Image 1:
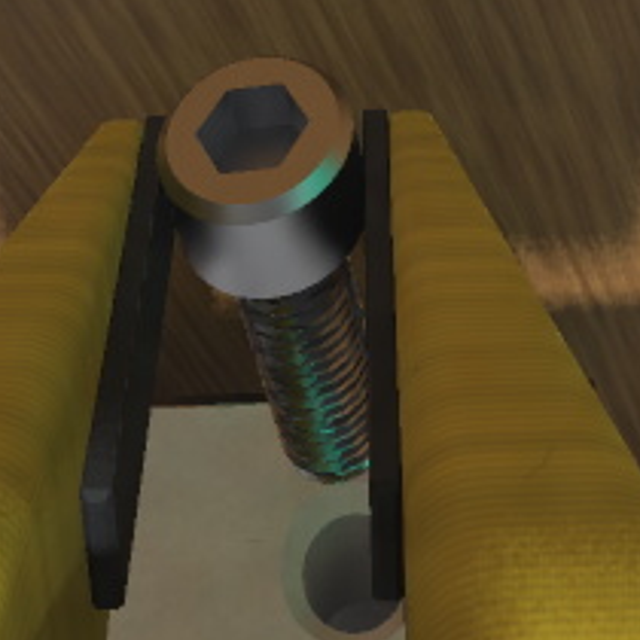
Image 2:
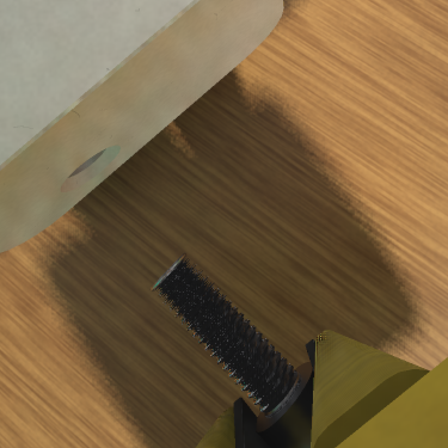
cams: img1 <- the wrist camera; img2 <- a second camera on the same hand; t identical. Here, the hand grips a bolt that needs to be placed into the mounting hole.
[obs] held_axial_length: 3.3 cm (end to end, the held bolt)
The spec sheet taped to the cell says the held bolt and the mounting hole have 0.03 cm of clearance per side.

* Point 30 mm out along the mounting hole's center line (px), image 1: [325, 359]
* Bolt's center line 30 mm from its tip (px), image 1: [259, 154]

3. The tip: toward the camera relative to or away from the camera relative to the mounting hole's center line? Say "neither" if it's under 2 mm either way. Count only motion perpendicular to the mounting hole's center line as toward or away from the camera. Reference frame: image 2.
neither
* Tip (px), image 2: [167, 270]

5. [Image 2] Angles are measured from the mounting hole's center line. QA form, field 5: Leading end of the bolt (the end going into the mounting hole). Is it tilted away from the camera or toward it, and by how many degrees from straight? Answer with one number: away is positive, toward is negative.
-2.5°

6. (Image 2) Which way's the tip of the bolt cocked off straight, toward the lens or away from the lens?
Toward
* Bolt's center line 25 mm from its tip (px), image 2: [284, 396]
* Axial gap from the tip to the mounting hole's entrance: 20 mm
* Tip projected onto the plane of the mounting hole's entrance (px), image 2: [91, 168]

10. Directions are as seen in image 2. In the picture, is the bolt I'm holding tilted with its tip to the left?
Yes
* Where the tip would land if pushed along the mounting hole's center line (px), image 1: [354, 561]
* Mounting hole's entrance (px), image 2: [91, 168]
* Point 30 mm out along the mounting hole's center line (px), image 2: [206, 322]
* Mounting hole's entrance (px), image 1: [353, 562]
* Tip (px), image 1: [335, 430]

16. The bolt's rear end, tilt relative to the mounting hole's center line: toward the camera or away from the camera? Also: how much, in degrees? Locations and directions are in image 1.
Away, 4.6°
